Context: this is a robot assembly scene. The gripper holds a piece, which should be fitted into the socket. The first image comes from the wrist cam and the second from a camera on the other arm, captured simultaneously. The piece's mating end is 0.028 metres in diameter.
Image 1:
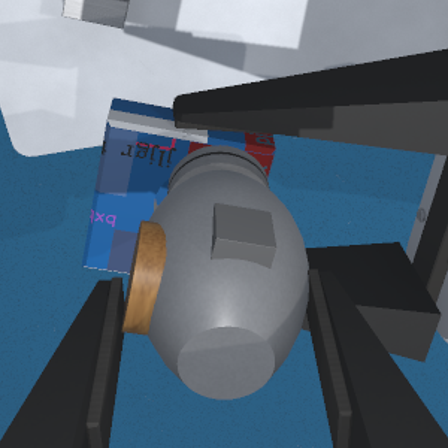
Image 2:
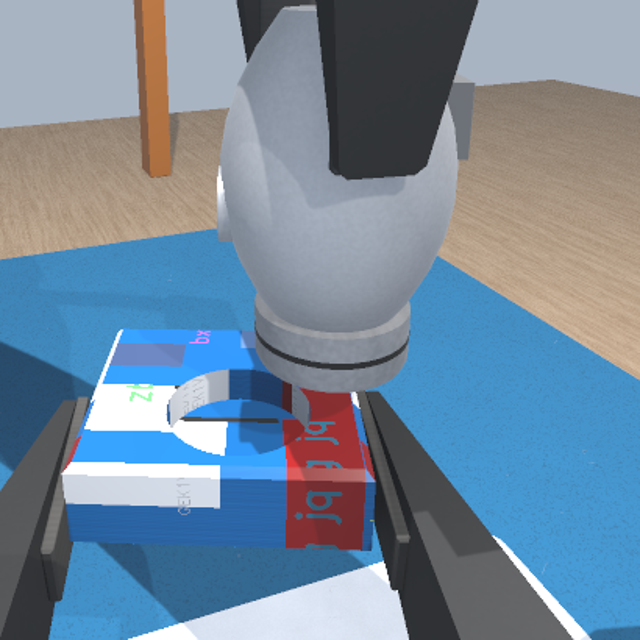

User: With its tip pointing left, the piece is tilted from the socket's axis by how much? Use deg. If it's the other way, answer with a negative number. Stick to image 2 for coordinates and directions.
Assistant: 0
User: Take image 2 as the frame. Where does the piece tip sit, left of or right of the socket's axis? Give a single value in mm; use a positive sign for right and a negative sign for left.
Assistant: 17
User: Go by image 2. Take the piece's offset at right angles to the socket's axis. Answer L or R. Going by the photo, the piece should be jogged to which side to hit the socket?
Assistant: L
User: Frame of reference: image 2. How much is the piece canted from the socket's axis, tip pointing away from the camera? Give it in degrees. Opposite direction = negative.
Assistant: 0
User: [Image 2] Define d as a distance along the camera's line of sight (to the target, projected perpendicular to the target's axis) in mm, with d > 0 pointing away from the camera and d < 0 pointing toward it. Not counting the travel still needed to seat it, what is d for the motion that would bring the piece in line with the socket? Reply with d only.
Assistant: 1
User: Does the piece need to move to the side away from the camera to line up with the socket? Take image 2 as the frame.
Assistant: Yes
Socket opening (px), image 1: (199, 208)
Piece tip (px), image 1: (218, 186)
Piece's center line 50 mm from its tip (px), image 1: (224, 317)
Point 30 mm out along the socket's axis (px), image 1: (199, 273)
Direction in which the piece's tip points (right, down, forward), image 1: [-0.04, -0.40, 0.92]
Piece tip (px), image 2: (329, 351)
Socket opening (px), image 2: (238, 408)
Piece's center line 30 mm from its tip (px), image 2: (335, 199)
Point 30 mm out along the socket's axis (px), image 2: (236, 267)
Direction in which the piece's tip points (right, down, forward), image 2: [0.01, 0.96, 0.29]
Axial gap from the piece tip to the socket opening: 14 mm
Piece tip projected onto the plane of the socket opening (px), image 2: (327, 415)
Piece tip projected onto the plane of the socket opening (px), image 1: (217, 161)
